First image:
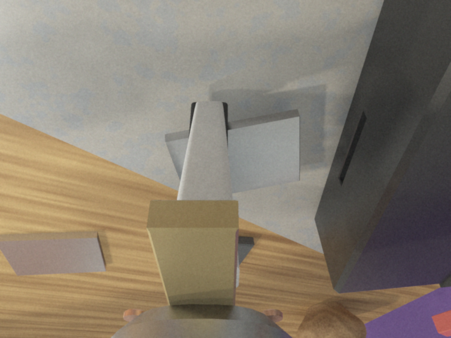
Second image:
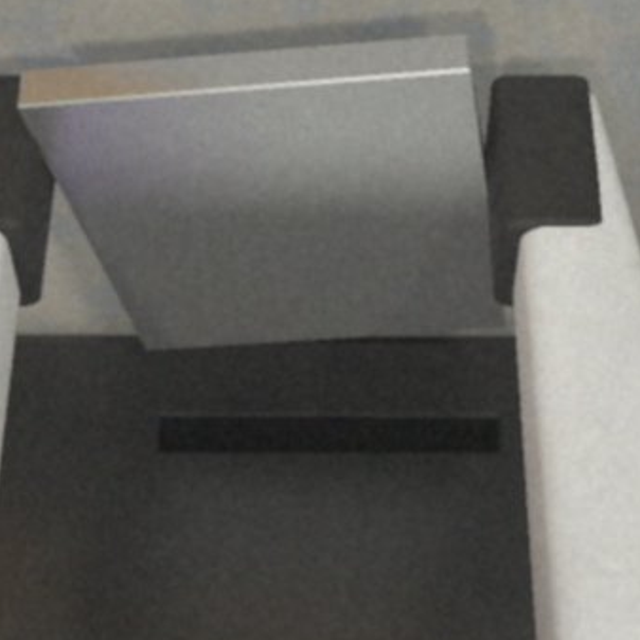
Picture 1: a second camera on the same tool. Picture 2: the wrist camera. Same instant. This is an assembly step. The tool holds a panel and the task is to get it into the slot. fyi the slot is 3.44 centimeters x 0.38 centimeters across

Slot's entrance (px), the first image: (350, 150)
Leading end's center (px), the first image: (298, 147)
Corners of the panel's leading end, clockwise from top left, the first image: (297, 108), (300, 116), (300, 180), (297, 173)
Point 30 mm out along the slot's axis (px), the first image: (263, 157)
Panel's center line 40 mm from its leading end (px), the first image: (184, 169)
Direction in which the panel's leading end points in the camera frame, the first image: [0.98, -0.19, -0.03]
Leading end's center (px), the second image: (324, 323)
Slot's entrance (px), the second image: (328, 432)
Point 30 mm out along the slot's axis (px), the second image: (329, 287)
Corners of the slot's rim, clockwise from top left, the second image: (160, 414), (497, 415), (499, 450), (158, 449)
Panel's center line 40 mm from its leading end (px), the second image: (247, 89)
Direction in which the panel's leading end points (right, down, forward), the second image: [0.14, 0.51, 0.85]
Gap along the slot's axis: 17.2 mm
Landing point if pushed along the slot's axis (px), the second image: (324, 402)
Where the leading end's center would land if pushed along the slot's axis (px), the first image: (347, 144)
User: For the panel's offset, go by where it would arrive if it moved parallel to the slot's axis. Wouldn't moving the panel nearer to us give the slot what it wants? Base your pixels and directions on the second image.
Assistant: Yes
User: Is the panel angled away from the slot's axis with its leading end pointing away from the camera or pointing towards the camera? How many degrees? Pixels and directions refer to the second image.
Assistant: Away, 1.6°
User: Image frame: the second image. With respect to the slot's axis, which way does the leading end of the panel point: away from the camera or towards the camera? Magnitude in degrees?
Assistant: Away, 1.6°
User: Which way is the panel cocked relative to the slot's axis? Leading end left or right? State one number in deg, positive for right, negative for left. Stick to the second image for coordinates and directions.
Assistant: 8.3
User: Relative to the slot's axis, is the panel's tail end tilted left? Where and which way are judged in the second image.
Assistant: Yes
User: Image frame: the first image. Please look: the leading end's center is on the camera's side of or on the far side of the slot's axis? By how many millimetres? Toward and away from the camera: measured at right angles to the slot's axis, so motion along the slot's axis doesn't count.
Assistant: Far side, 2.5 mm
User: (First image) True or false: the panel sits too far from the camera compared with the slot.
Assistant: True
